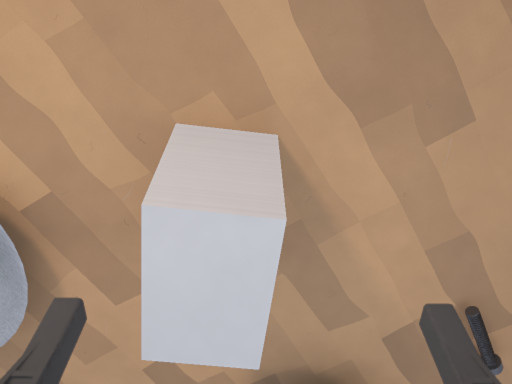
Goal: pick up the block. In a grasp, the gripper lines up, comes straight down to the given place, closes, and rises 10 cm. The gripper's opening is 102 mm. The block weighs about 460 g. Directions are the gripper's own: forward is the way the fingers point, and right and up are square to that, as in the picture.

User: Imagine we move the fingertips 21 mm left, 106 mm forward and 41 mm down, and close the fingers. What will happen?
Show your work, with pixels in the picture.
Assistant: Open fingertips: (121, 226) and (307, 229)
Their height above the table: 43 mm
Way in: clear.
The fingers overlap it by 49 mm from their tips.
Width at the pads: 60 mm
Once gripped, the pads press on it about 5° from head-on.
Weight: about 460 g
Center of mass: (214, 238), 5 mm horizontally from the middle of where it's gripped
The pads can hold that.
Answer: It's held firmly, and lifts cleanly.

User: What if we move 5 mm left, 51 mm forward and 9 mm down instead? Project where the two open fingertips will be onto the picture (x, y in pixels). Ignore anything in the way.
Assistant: (118, 236) and (365, 240)
